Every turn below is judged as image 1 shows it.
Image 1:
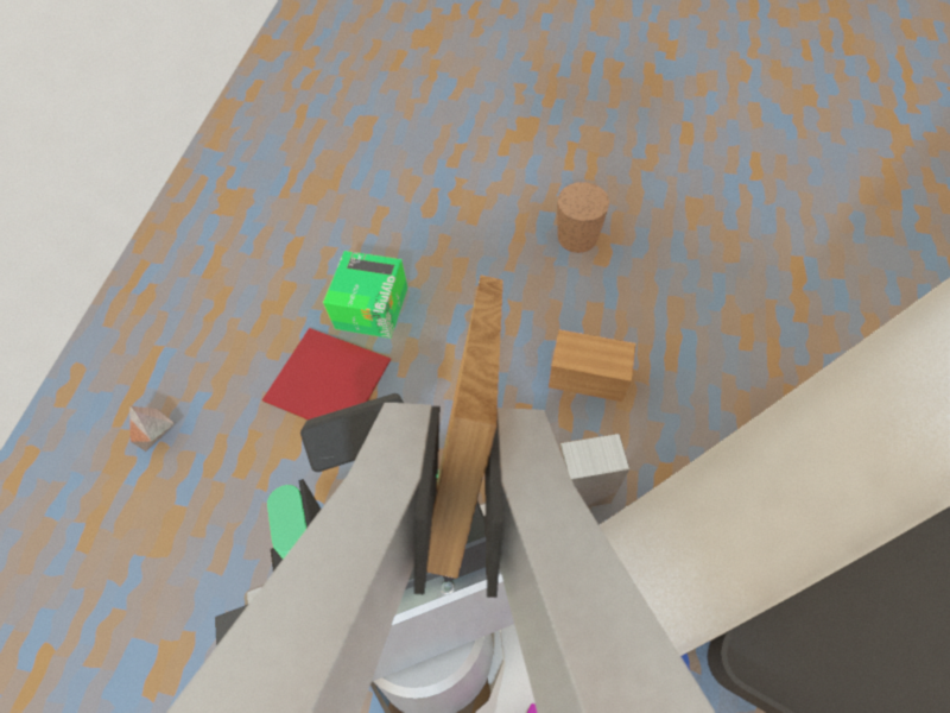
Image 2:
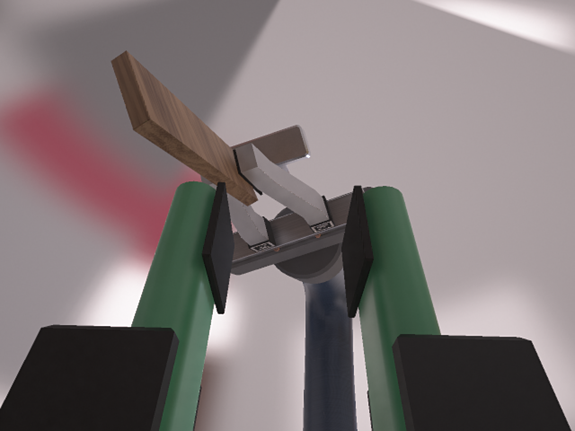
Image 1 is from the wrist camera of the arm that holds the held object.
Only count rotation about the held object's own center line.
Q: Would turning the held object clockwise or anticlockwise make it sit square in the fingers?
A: Anticlockwise
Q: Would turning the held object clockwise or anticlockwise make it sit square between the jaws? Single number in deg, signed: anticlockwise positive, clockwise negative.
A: +9
